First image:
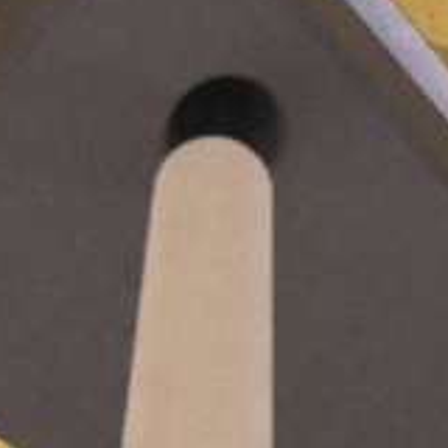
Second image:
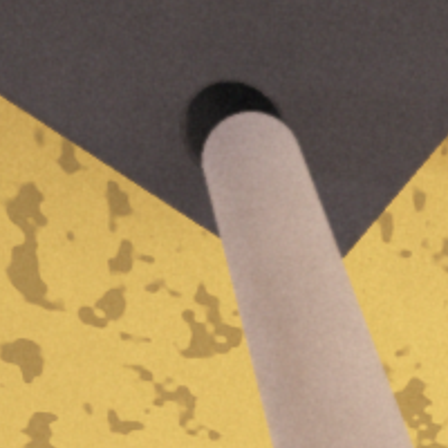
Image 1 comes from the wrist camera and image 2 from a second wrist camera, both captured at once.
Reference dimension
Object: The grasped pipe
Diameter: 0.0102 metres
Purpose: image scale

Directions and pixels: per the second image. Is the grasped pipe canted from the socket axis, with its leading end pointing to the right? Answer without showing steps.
No
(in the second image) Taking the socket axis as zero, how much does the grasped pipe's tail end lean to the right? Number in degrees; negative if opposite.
+9
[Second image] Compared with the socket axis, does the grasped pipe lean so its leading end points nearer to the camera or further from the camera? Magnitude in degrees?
Further, 3°
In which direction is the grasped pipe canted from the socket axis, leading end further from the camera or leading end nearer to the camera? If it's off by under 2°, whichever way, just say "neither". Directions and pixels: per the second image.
Further
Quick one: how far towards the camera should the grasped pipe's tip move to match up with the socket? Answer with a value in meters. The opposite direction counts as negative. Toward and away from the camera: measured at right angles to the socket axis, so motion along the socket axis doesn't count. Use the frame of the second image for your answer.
-0.002
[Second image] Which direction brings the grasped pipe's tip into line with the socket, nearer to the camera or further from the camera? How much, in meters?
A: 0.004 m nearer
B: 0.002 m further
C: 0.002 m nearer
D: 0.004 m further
B
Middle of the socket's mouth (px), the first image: [225, 139]
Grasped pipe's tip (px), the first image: [212, 195]
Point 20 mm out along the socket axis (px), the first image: [260, 246]
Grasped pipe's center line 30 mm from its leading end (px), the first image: [201, 391]
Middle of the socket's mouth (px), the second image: [234, 133]
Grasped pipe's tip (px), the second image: [252, 162]
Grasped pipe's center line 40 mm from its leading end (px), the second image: [323, 388]
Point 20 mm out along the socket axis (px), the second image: [228, 230]
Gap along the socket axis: 0.009 m
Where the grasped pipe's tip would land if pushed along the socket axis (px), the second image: [253, 122]
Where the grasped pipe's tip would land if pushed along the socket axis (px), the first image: [199, 151]
